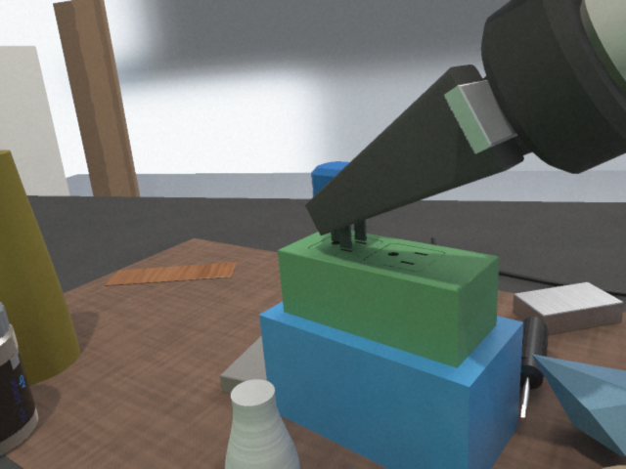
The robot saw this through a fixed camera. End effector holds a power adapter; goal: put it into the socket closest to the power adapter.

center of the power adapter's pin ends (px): (345, 242)
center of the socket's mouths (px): (345, 244)
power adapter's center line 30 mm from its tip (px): (341, 184)
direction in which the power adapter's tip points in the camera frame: [0.08, 0.95, 0.31]
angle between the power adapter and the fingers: 60°
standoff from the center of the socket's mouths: 1.4 mm
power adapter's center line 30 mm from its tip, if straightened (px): (341, 184)
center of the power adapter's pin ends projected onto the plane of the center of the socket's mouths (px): (345, 245)
